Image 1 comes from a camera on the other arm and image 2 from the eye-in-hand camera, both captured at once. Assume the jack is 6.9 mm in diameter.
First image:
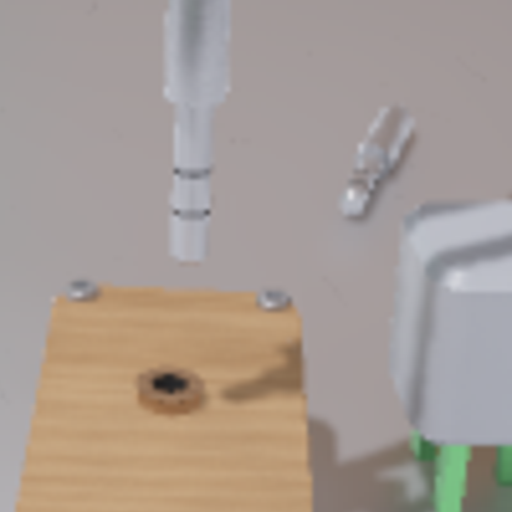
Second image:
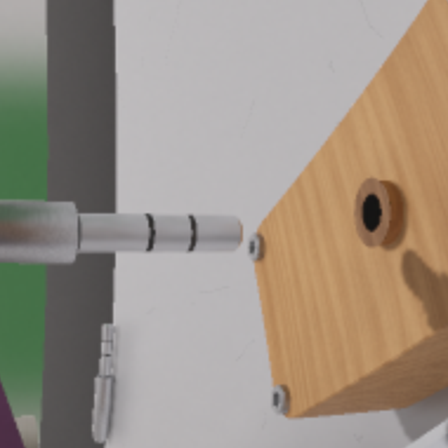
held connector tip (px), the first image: [188, 258]
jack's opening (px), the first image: [169, 383]
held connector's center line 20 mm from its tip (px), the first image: [193, 151]
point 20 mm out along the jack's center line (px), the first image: [173, 284]
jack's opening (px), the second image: [371, 212]
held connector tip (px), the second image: [238, 233]
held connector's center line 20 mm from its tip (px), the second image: [129, 232]
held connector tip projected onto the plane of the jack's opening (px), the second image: [366, 232]
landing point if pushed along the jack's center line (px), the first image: [182, 393]
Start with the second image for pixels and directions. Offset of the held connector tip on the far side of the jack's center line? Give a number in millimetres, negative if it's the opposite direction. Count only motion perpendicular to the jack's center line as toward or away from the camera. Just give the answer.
1.9
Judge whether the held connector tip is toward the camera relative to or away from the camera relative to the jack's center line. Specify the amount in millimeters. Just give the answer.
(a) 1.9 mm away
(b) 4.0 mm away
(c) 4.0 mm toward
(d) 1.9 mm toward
a
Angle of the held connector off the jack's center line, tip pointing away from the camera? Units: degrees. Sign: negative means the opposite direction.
0
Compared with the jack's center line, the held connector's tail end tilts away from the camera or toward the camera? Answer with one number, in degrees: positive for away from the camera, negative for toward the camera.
0
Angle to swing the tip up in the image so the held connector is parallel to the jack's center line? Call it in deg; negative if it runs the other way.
0
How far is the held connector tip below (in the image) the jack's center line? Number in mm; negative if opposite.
3.6
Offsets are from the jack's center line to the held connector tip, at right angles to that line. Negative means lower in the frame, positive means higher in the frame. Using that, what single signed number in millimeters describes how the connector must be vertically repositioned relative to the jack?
+3.6 mm
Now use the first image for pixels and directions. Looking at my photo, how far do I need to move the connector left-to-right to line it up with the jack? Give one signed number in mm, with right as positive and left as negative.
-2.4 mm
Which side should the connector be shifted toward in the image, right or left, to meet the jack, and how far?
Left, 2.4 mm
